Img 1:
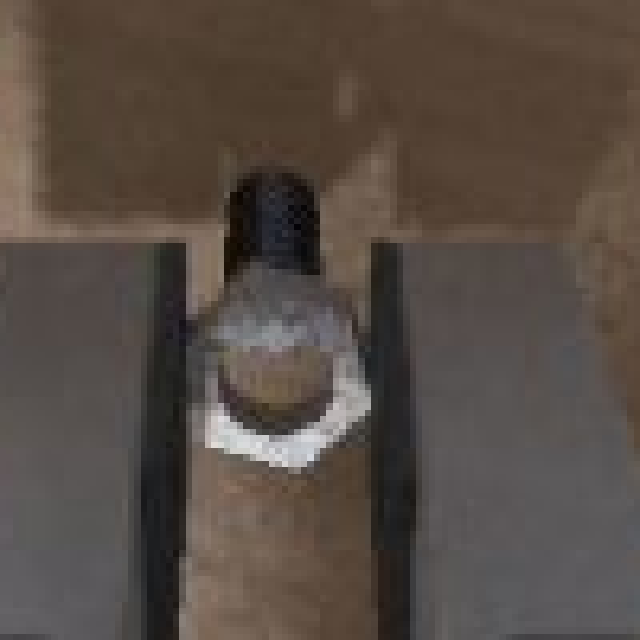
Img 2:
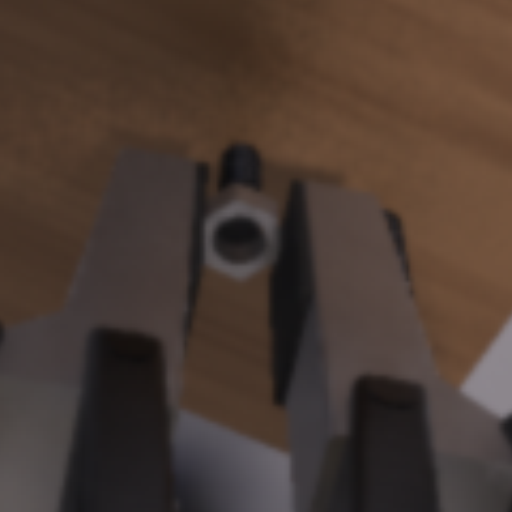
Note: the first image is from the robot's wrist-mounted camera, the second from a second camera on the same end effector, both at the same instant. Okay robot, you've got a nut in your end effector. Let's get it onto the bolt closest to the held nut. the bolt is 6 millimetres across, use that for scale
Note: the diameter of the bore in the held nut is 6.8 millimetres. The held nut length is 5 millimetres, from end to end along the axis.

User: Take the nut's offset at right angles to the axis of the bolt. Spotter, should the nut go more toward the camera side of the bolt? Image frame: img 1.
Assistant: Yes
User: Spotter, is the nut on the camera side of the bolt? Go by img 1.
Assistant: No
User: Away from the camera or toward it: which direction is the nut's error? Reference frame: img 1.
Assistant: Away from the camera.
